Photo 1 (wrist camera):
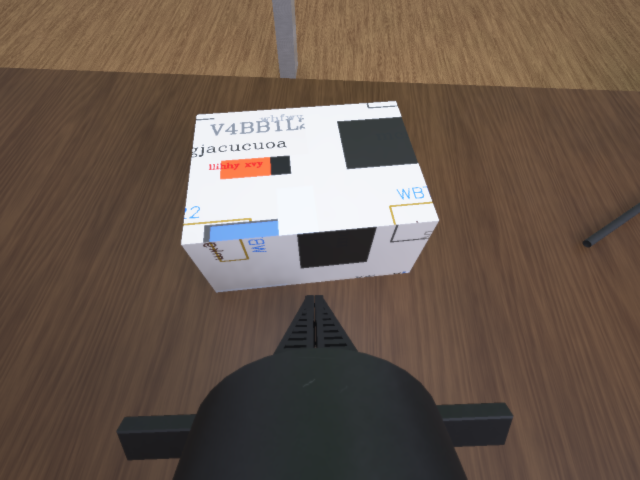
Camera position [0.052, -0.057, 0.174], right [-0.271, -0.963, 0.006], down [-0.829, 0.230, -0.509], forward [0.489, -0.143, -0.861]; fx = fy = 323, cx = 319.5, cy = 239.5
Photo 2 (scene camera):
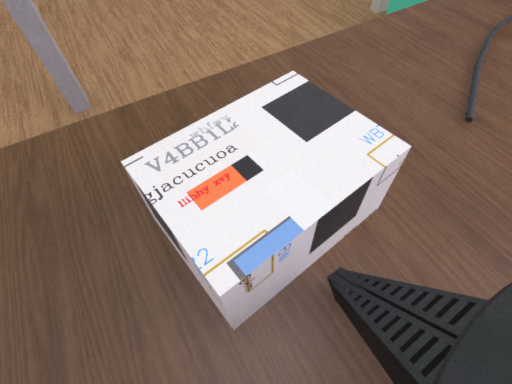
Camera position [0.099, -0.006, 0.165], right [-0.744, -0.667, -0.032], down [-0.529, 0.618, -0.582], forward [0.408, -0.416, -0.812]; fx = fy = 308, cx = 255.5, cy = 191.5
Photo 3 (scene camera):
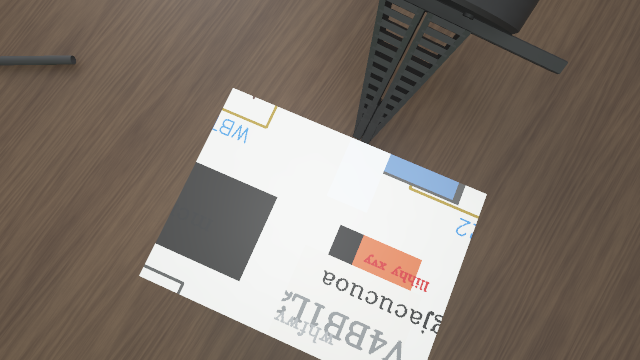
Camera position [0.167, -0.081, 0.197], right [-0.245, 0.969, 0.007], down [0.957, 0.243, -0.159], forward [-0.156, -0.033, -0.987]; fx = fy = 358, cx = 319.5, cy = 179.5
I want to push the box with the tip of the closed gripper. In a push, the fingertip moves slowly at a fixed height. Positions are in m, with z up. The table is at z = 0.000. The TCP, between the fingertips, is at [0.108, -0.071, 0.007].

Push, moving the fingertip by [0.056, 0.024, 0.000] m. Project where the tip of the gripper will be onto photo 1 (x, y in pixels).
[252, 232]

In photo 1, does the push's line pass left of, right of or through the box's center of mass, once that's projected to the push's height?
Left of it

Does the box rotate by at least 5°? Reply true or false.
true

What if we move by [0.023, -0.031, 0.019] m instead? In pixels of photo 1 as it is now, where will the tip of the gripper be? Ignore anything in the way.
[359, 241]
